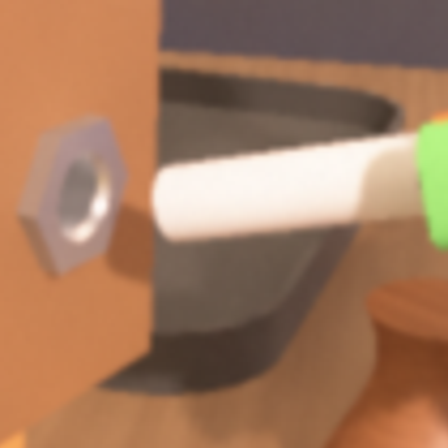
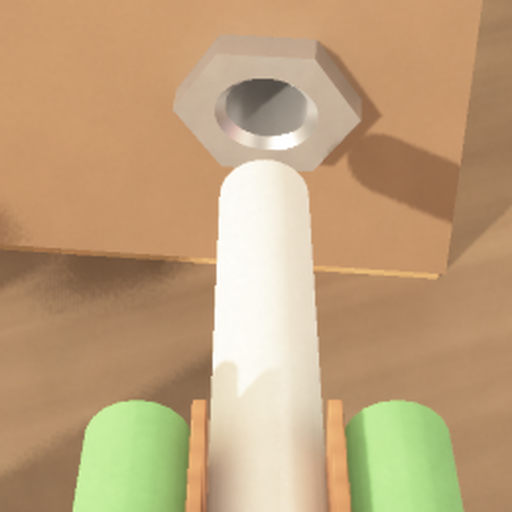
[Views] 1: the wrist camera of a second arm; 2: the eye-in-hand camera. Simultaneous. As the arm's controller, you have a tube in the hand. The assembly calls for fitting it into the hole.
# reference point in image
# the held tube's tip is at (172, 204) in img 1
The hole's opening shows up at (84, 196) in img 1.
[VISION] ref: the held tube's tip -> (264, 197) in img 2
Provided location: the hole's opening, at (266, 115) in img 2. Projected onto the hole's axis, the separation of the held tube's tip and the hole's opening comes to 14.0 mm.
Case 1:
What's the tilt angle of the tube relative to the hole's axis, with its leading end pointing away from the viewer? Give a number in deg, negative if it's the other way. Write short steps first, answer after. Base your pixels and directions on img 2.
If it were straight, the tube would be seen about 51° from end-on
It's seen about 34° from end-on
Its back end leans 51 - 34 = 17° toward the viewer, so its leading end points away from the viewer
Final answer: 17
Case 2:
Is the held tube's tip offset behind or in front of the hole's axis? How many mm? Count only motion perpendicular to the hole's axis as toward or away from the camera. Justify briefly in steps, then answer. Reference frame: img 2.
Img 2: leading end at (264, 197), hole at (266, 115)
Img 1: leading end at (172, 204), hole at (84, 196)
Let g be the gap along the axis, d the offset away from img 2's camera, and s the offset to the right in img 2
s ≈ 0.8 mm
In img 2 it looks 9.3 mm out along the axis: 0.74 g + 0.68 d = 9.3
In img 1 it looks -1.6 mm across the axis (down is positive): 0.95 d - 0.31 s = -1.6
Solving: g = 13.9 mm, d = -1.4 mm
Final answer: in front, 1.4 mm
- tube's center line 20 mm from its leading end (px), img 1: (305, 188)
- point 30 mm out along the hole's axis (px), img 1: (271, 240)
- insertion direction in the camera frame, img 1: [-0.81, -0.19, 0.56]
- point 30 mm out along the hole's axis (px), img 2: (243, 324)
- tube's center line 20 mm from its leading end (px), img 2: (265, 311)
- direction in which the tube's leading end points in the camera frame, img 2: [0.00, -0.39, 0.92]
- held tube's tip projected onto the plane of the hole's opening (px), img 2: (273, 107)
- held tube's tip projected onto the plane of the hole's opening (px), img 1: (88, 185)
